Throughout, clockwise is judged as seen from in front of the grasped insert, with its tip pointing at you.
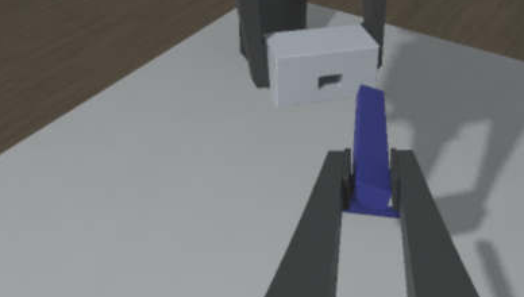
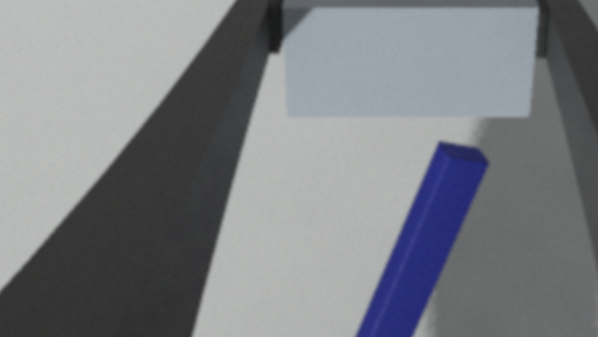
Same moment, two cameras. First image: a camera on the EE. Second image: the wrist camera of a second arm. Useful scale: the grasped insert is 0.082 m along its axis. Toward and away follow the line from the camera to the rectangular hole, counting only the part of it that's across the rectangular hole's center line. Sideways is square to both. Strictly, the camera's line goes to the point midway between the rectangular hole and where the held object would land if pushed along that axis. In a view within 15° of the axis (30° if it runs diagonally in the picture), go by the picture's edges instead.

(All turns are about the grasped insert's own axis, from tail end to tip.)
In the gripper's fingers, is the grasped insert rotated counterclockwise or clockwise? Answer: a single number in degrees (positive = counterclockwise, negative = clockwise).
+19
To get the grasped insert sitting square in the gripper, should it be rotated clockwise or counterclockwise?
clockwise
